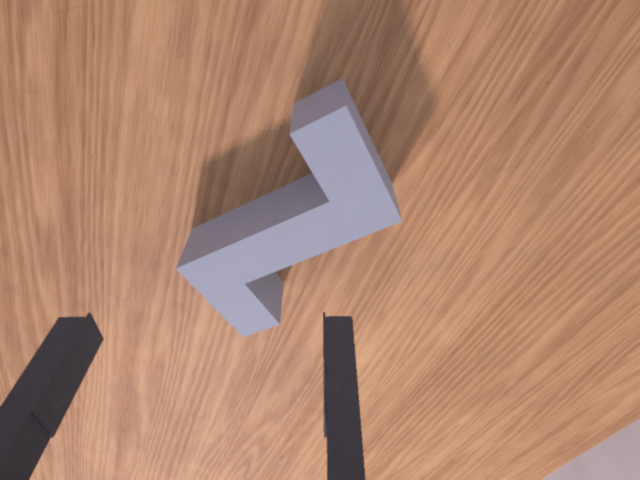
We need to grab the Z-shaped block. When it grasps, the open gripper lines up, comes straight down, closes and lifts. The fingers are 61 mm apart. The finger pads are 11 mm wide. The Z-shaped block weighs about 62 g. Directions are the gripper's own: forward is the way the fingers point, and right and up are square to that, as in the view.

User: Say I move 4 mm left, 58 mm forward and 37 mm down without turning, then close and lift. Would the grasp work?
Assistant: Yes.
